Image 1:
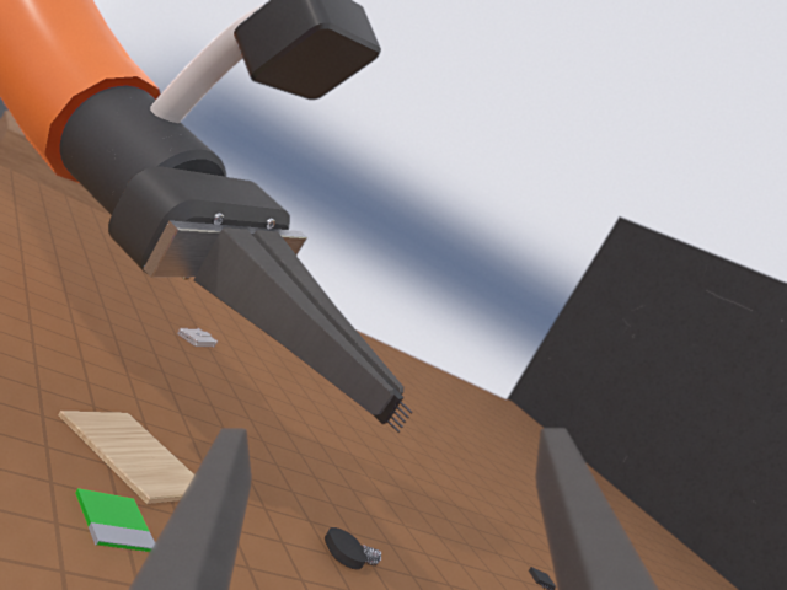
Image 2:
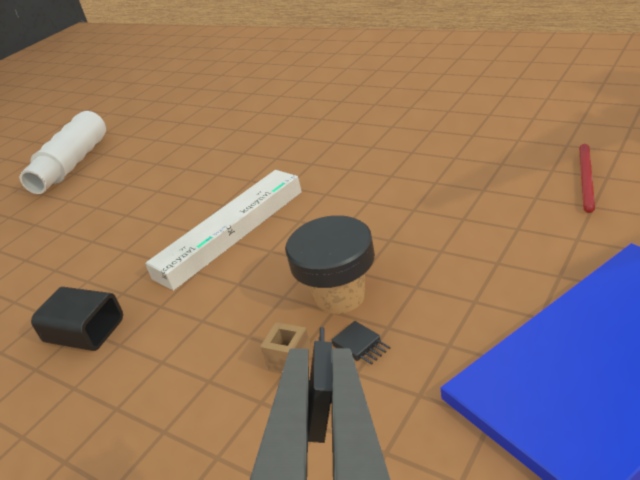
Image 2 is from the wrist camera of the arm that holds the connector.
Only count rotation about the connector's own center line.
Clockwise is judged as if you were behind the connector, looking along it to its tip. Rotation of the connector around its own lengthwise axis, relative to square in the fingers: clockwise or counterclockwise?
Clockwise

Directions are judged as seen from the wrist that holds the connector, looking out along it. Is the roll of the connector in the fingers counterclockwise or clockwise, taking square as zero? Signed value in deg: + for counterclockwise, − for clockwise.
-6

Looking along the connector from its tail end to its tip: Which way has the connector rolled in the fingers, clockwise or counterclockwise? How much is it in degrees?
Clockwise, 6°

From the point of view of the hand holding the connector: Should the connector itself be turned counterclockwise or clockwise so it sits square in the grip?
Counterclockwise
